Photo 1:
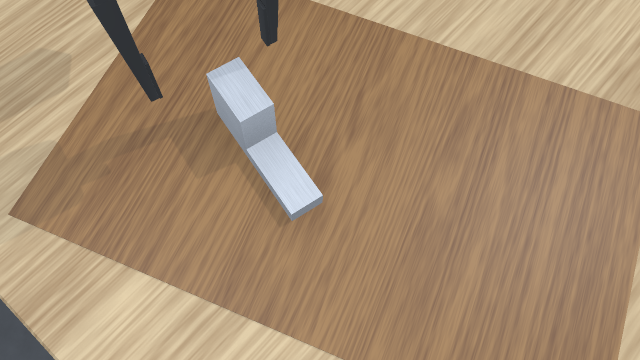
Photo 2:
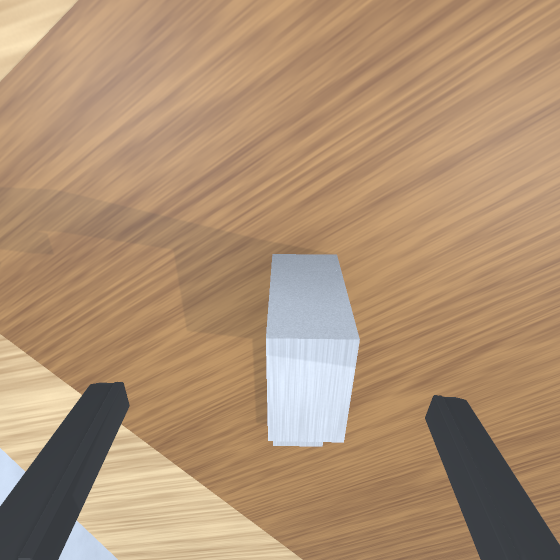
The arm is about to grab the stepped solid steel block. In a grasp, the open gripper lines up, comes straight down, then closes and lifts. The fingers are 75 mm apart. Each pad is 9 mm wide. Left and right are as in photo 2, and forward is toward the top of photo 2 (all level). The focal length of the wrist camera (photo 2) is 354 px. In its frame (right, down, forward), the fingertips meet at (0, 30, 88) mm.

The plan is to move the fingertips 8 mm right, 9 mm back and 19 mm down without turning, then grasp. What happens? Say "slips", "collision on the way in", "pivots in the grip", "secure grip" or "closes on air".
secure grip

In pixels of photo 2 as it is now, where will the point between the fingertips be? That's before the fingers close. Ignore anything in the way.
(307, 370)
